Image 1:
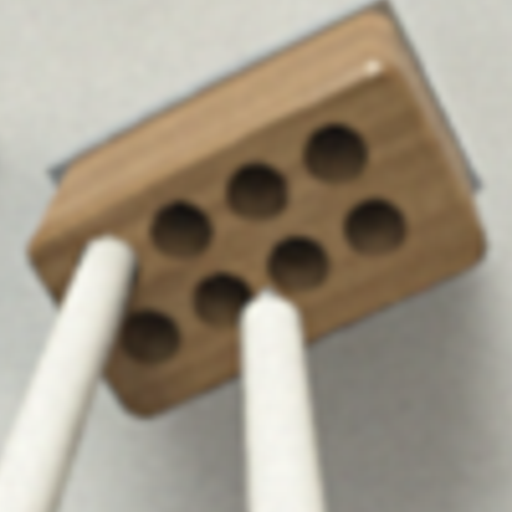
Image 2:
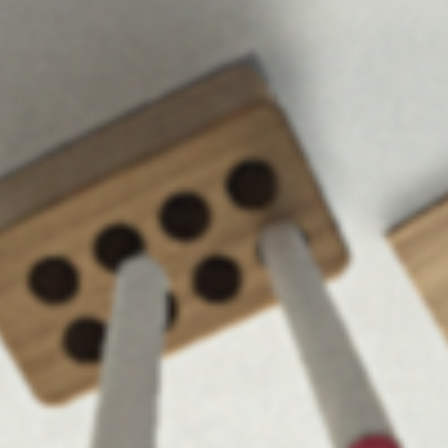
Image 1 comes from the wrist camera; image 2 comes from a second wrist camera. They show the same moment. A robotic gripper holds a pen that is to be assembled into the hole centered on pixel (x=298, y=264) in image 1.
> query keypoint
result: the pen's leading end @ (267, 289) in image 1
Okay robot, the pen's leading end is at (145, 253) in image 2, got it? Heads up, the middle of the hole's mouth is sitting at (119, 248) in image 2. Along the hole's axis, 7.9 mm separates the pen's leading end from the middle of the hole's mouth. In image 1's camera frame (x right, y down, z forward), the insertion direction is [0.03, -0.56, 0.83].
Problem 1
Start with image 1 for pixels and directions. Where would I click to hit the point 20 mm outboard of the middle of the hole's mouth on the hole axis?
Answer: (295, 308)
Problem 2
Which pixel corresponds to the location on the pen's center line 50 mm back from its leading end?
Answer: (278, 415)
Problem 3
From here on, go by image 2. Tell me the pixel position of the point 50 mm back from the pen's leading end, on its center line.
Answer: (134, 351)
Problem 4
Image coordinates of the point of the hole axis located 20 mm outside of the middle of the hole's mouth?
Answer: (120, 280)
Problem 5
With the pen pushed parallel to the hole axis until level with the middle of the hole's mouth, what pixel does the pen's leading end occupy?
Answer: (144, 242)
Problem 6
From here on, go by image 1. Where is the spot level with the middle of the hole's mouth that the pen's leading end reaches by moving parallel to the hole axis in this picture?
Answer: (269, 272)
